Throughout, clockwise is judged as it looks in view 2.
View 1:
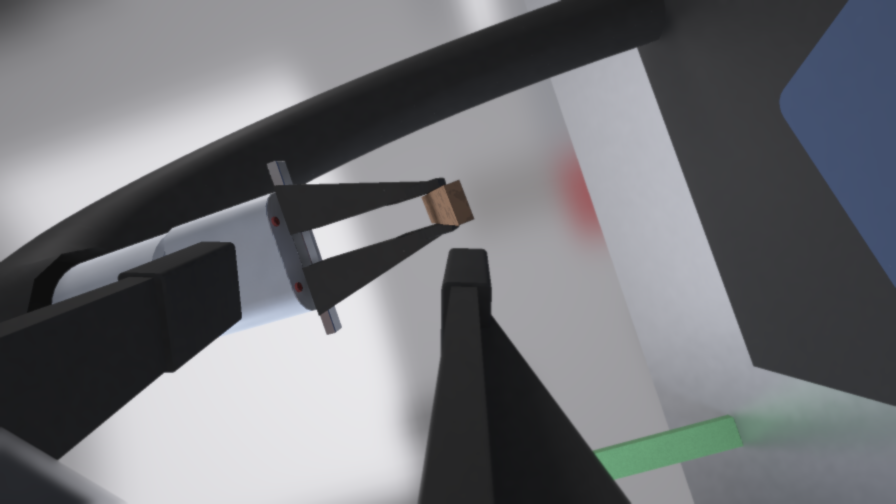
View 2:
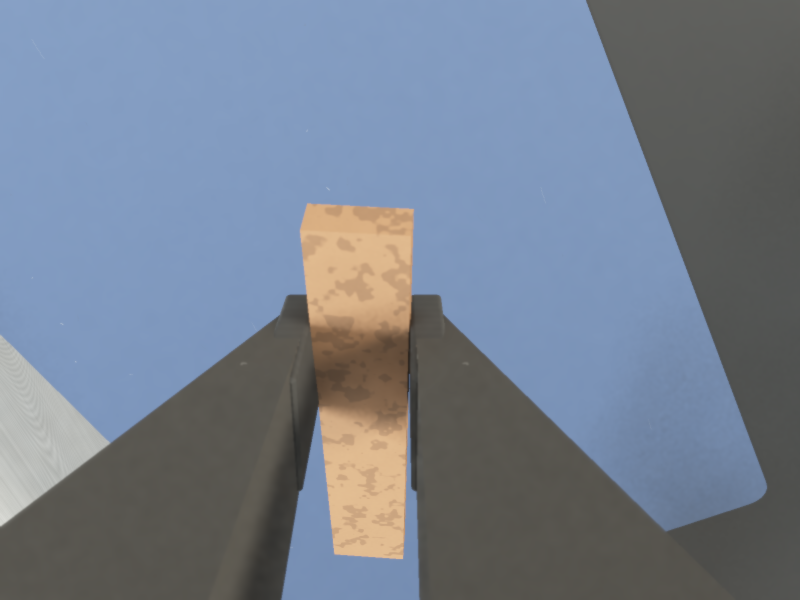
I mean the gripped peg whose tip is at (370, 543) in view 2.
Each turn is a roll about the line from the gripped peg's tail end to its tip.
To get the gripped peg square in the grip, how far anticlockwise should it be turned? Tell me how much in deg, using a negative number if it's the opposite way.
4

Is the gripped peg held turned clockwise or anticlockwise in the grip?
Clockwise

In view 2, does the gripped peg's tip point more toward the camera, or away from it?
Away
